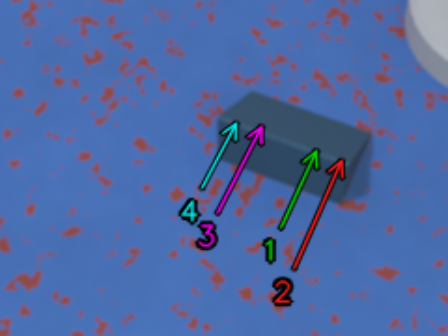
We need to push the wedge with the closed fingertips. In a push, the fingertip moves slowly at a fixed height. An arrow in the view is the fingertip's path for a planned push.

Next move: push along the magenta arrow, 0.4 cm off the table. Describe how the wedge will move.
It slides, and turns clockwise by about 50° (seen from above).
